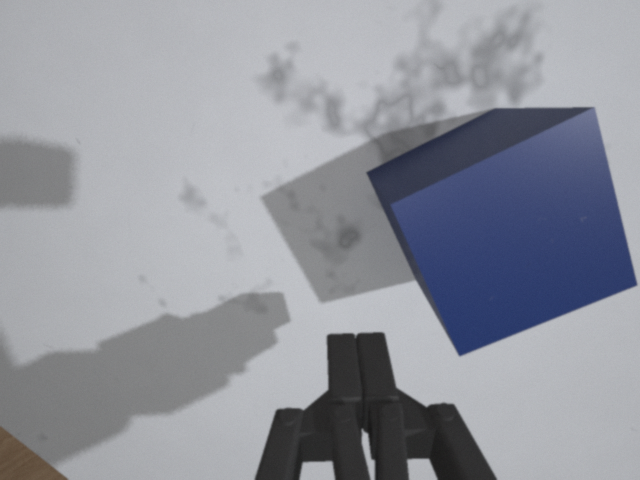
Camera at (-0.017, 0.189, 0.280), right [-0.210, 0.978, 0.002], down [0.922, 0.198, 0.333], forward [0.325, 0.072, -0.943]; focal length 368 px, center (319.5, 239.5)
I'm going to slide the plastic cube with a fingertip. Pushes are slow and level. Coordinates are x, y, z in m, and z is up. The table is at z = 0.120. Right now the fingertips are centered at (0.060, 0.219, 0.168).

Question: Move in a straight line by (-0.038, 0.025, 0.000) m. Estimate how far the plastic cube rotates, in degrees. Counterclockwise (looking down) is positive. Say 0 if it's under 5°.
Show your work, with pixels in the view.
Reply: The push goes from (355, 349) to (455, 269).
In the view, it goes mostly right.
The center of mass is at (478, 219). Projected to the push's height, it's at (503, 236).
The push's line passes through the center of mass.
Pushing right, through the center of mass, slides it with almost no turn.
Answer: 0

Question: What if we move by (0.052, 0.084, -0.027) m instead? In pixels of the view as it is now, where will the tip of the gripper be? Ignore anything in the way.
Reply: (491, 432)

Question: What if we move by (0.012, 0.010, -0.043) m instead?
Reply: (361, 319)

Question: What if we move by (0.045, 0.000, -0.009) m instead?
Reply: (327, 425)

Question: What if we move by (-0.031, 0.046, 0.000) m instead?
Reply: (506, 298)

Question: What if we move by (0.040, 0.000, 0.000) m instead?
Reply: (330, 433)

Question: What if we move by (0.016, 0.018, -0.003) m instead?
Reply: (390, 387)
